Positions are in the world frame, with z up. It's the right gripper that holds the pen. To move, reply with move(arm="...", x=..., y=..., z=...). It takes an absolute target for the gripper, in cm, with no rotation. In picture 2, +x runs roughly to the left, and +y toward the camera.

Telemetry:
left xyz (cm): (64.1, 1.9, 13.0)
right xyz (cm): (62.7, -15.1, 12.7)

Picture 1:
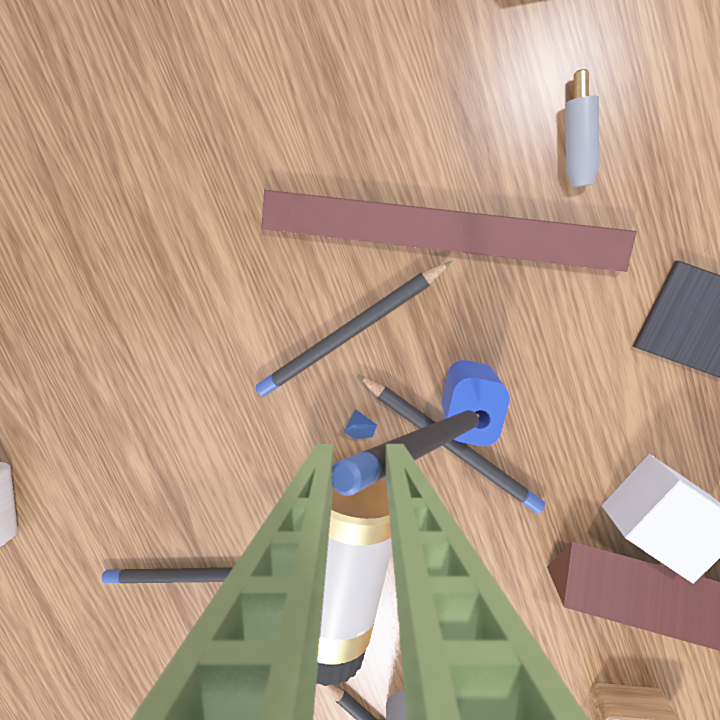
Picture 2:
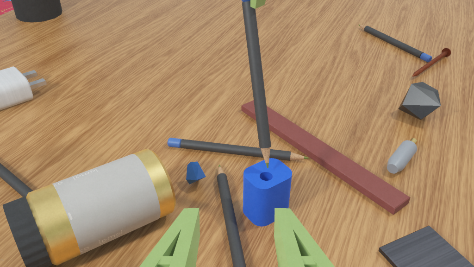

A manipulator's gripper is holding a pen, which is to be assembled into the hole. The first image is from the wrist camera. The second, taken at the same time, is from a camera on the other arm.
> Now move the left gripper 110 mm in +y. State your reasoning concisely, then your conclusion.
Now at (64.1, 1.9, 13.0)
Move by (0.0, 11.0, 0.0)
x: 64.1 + 0.0 = 64.1
y: 1.9 + 11.0 = 12.9
z: 13.0 + 0.0 = 13.0
Final answer: move(arm="left", x=64.1, y=12.9, z=13.0)

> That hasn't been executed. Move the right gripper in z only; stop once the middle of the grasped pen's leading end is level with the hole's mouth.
move(arm="right", x=62.7, y=-15.1, z=12.3)
